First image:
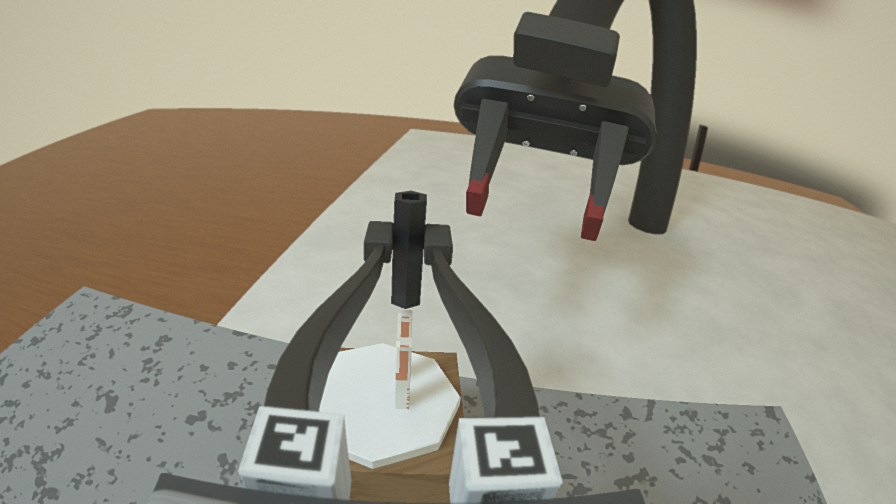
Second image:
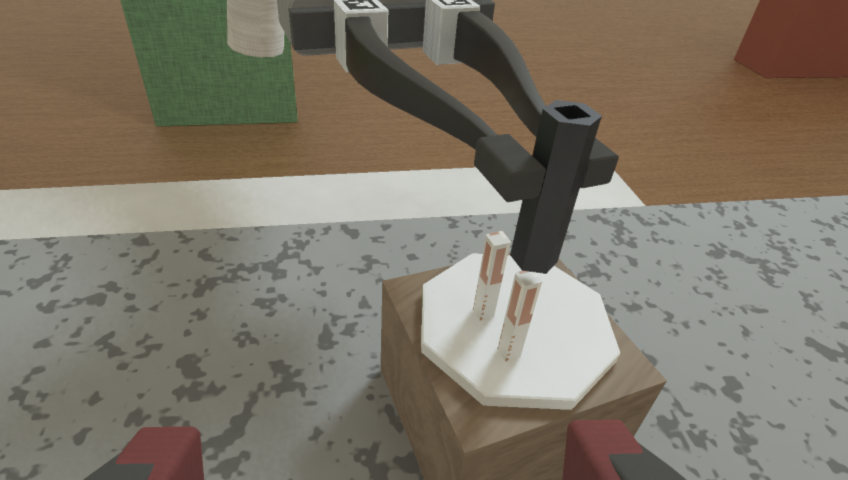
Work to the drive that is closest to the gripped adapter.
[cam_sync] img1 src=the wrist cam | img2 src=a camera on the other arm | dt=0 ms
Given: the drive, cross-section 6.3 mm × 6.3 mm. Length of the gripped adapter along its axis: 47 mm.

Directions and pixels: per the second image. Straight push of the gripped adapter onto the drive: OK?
Yes. It's lined up and straight, so push it straight on.
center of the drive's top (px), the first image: (405, 314)
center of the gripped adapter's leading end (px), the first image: (405, 300)
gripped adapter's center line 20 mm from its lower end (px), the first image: (407, 259)
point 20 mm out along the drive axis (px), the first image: (406, 274)
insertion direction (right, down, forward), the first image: [-0.08, 0.89, 0.45]
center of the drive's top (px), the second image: (528, 277)
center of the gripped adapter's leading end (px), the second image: (533, 259)
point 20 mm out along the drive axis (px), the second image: (542, 225)
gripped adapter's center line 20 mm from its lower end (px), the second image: (547, 204)
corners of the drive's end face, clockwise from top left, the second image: (514, 272), (532, 268), (543, 281), (525, 286)
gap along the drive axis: 7 mm
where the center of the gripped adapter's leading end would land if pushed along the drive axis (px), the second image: (528, 277)
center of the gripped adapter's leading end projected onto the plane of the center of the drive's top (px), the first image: (405, 314)
